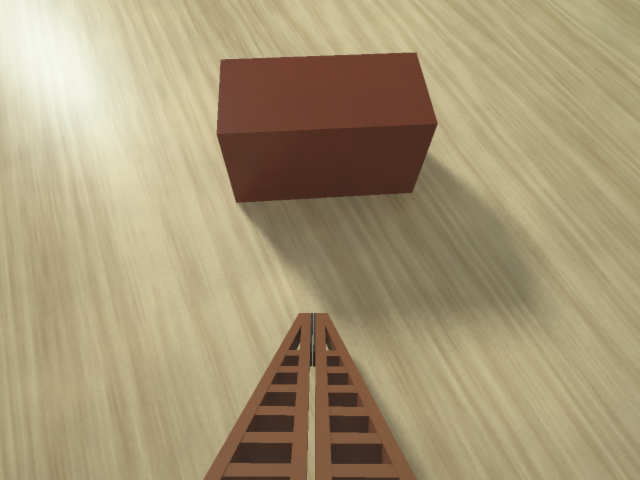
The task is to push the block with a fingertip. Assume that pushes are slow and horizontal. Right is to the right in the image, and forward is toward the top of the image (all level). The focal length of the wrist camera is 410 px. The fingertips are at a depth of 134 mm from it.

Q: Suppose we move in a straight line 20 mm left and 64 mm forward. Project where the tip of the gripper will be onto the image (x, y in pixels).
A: [265, 164]

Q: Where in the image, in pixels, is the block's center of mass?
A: [322, 130]

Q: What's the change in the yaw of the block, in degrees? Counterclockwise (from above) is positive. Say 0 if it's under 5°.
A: -17

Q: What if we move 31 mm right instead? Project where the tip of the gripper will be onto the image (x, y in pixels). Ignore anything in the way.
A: [408, 320]

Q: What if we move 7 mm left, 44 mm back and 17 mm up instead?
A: [281, 474]
